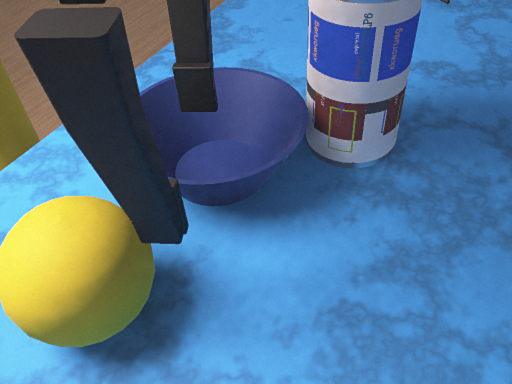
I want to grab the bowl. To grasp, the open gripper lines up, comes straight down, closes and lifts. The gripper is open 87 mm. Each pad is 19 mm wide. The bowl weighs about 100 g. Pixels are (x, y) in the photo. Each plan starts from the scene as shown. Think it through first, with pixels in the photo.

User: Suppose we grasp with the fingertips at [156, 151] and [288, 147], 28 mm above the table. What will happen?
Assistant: Way in: a finger hits the bowl at [298, 134].
Answer: A finger hits the bowl on the way in.

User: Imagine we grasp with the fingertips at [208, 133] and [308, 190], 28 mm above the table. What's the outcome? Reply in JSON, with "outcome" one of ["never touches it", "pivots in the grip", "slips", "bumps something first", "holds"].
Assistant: Way in: clear.
The fingers overlap it by 19 mm from their tips.
Width at the pads: 16 mm
Once gripped, the pads press on it about 15° from head-on.
Weight: about 100 g
Center of mass: [216, 149], 55 mm horizontally from the middle of where it's gripped
That's more twist than the pads can resist.
Answer: {"outcome": "pivots in the grip"}
